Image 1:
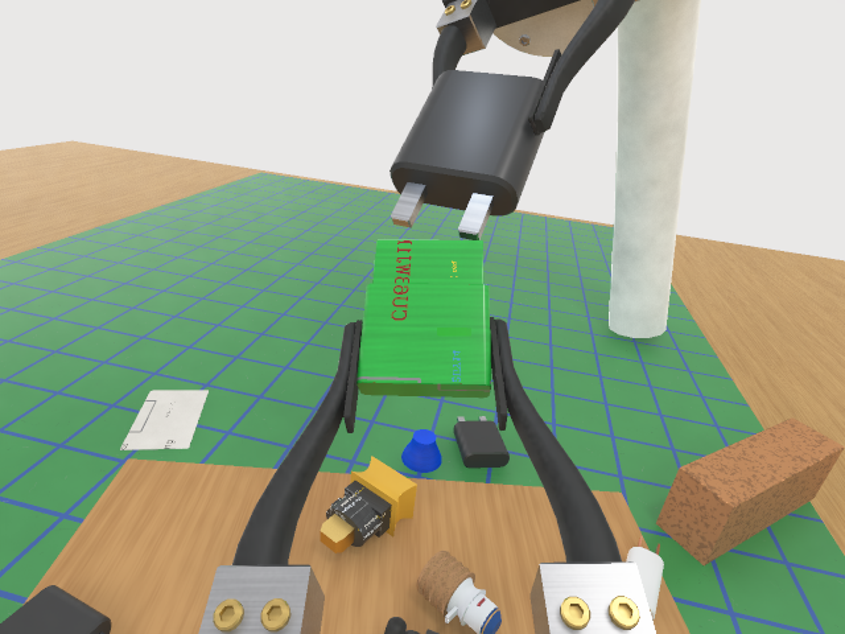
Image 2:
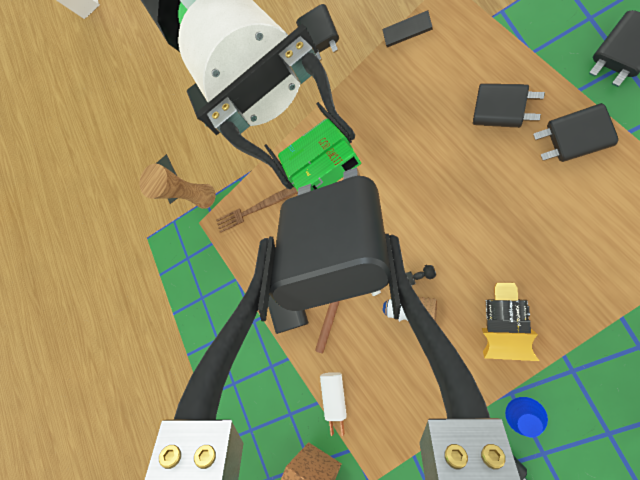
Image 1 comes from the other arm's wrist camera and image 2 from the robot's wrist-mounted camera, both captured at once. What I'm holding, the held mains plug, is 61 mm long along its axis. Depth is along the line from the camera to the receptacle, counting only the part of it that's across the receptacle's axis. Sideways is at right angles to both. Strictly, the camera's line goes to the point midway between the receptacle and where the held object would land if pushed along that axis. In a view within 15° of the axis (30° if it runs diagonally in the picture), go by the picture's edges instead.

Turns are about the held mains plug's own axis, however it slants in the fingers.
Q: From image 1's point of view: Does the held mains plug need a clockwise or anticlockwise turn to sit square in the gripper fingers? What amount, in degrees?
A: anticlockwise, 21°
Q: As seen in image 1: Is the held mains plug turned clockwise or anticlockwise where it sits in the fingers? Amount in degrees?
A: clockwise, 21°
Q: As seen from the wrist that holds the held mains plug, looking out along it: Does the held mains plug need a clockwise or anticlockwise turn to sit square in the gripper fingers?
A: clockwise
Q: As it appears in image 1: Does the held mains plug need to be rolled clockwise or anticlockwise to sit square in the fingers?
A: anticlockwise
